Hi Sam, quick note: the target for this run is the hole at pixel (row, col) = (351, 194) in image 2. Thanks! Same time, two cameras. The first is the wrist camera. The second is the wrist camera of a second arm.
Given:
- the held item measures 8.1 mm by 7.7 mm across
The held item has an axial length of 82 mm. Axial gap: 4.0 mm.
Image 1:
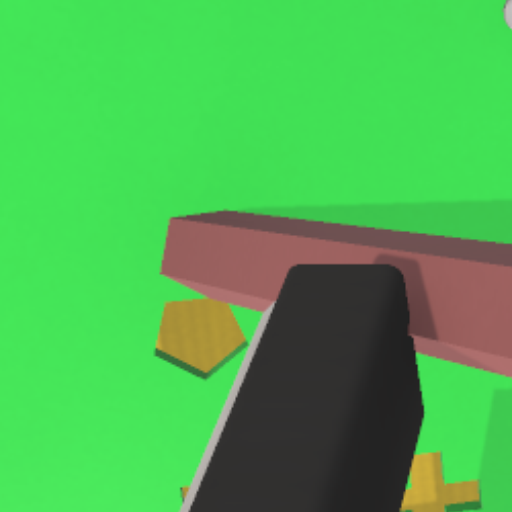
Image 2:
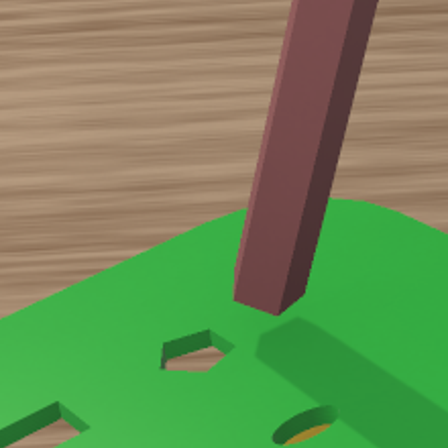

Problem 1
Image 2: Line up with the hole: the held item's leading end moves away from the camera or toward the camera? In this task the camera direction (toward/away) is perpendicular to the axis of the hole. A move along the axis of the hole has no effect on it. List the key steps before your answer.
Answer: Image 2: tip at (265, 289), hole at (194, 351)
Image 1: tip at (203, 252), hole at (199, 335)
Let g be the gap along the axis, d the offset away from image 2's camera, and s the offset to the right in image 2
s ≈ 8.6 mm
In image 2 it looks 4.9 mm out along the axis: 0.85 g + 0.52 d - 0.01 s = 4.9
In image 1 it looks -0.3 mm across the axis (right is positive): -0.95 d + 0.31 s = -0.3
Solving: g = 4.0 mm, d = 3.1 mm
So: Toward
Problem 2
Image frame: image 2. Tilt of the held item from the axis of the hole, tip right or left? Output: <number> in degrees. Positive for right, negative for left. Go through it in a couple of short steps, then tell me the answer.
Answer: Tip at (265, 289)
30 mm back along its center line: (319, 57)
If it were straight, that would be at (218, 28)
The difference has a component of 90.8 px right
At about 10.25 px/mm, that's 90.8 / 10.25 = 8.9 mm
Its back end leans asin(8.9 / 30) = 17° that way, so its tip points left
So: -17
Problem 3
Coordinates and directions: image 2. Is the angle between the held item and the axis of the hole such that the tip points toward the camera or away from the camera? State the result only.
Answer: Away
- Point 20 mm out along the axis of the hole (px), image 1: (193, 410)
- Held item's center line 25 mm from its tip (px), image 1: (310, 272)
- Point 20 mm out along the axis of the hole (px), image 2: (160, 183)
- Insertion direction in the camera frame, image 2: [0.16, 0.90, 0.40]
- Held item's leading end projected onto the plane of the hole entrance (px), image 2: (271, 321)
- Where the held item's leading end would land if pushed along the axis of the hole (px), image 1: (204, 241)
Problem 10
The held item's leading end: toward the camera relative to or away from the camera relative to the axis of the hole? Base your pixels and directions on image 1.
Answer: Toward
